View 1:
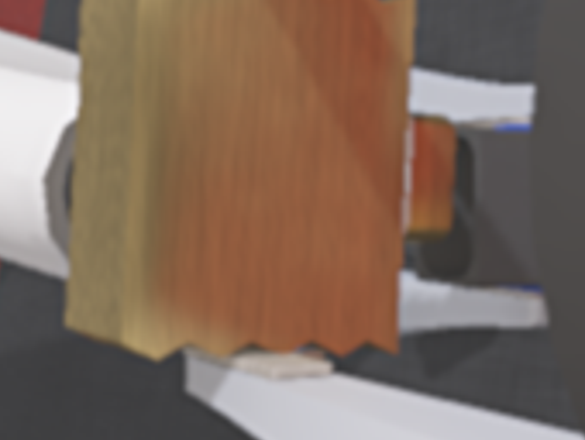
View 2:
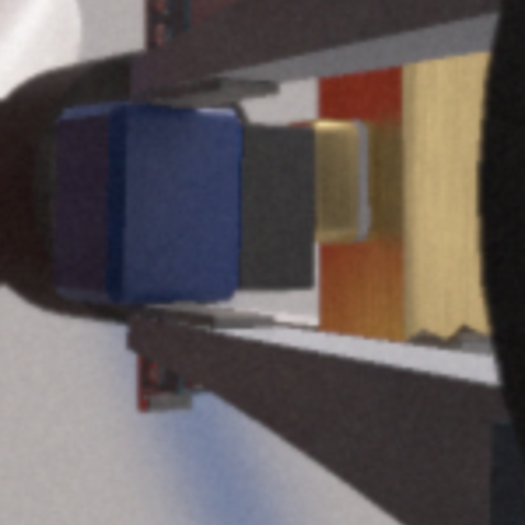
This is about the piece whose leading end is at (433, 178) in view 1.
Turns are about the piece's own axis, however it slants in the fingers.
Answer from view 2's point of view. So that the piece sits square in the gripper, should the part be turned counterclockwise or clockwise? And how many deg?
0.0 deg
